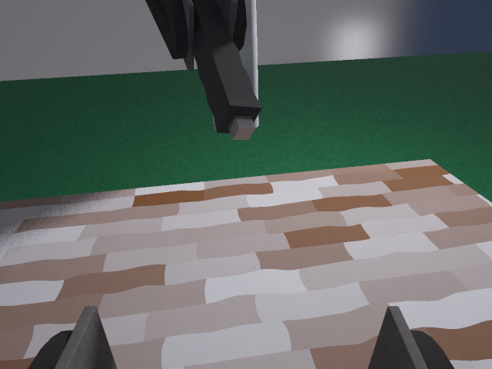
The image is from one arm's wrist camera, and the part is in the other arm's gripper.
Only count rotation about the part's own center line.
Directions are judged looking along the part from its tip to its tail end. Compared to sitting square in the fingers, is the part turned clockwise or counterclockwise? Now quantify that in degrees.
15° clockwise
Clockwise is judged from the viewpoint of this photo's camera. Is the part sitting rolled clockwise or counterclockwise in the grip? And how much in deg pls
15° clockwise
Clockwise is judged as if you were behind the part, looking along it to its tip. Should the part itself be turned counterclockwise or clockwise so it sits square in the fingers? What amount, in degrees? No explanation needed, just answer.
15° clockwise
